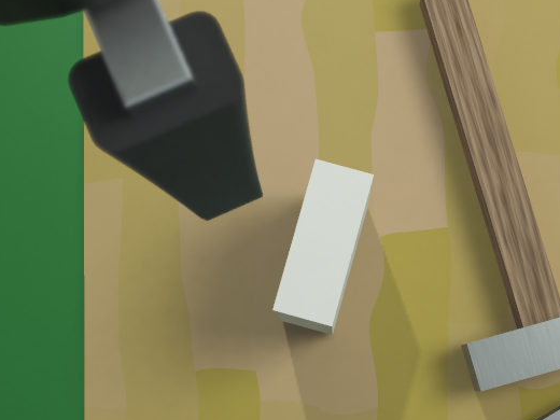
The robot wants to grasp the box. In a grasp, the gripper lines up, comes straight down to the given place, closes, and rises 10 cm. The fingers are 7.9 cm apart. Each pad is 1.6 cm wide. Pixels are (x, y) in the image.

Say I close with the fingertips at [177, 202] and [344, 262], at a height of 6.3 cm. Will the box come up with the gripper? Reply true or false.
false
